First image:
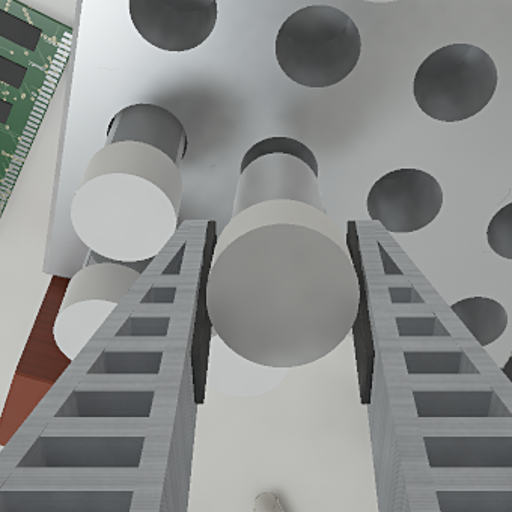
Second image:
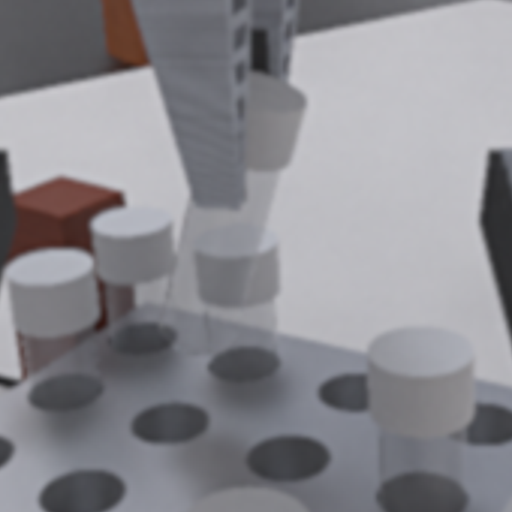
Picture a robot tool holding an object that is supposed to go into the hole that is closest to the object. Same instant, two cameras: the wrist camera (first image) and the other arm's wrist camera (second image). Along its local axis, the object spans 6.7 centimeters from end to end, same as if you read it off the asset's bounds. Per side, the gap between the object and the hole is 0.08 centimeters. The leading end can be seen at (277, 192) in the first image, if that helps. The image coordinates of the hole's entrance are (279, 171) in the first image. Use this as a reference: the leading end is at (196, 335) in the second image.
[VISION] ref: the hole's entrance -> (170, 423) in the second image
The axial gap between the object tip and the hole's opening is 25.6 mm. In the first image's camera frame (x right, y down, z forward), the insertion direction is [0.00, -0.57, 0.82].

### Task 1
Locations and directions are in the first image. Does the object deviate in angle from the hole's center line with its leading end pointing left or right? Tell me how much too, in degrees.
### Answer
Left, 0.6 degrees
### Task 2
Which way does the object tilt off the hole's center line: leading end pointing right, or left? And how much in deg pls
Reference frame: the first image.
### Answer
Left, 0.6 degrees
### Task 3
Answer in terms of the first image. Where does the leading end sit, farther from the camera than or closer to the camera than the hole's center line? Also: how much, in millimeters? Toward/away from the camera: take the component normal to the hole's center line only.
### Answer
Closer, 8.9 mm
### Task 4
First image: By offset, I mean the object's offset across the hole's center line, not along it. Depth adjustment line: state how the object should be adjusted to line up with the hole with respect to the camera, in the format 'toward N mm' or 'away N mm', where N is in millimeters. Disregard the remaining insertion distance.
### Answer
away 8.9 mm
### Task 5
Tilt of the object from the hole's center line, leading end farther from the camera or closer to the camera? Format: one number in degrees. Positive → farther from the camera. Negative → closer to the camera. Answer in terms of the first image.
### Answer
17.6
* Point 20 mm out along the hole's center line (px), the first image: (279, 212)
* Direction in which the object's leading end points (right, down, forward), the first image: [-0.01, -0.29, 0.96]
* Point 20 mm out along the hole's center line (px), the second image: (163, 353)
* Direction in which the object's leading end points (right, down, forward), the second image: [-0.23, 0.88, 0.42]
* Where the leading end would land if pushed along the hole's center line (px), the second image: (203, 425)
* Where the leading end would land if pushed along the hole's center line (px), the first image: (277, 141)
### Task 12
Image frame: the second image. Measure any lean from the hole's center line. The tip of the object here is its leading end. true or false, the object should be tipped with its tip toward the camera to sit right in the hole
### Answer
true
